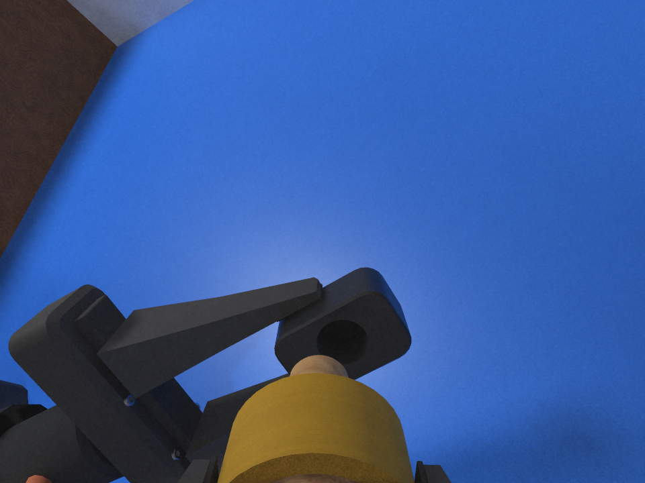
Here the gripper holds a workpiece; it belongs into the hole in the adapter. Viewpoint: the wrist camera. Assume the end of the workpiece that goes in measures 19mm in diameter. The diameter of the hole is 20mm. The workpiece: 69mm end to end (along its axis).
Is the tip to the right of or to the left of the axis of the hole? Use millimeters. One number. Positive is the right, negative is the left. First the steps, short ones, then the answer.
Tip at (318, 378), hole at (342, 342)
Gap along the axis ≈ 27.5 mm
Pushed straight in, it lands at (319, 333)
Its miss has a component of 22.3 px to the left
Scale that way ≈ 2.61 px/mm
Offset = 22.3 / 2.61 = 8.5 mm
Answer: -8.5
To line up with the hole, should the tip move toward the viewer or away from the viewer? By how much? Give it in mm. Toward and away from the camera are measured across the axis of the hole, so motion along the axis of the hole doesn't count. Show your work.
Tip at (318, 378), hole at (342, 342)
Gap along the axis ≈ 27.5 mm
Pushed straight in, it lands at (319, 333)
Its miss has a component of 9.8 px toward the viewer
Scale that way ≈ 2.25 px/mm
Offset = 9.8 / 2.25 = 4.4 mm
Answer: away, 4.4 mm
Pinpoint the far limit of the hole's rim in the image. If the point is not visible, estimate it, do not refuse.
(342, 364)
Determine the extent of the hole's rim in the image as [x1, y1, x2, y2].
[316, 320, 368, 364]
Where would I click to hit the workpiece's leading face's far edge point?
(319, 401)
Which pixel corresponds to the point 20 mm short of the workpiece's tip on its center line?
(317, 422)
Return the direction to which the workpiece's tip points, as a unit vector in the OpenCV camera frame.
[0.01, -0.35, 0.94]
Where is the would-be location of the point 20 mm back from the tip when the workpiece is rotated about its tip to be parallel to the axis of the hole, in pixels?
(317, 422)
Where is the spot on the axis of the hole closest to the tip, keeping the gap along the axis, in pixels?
(345, 389)
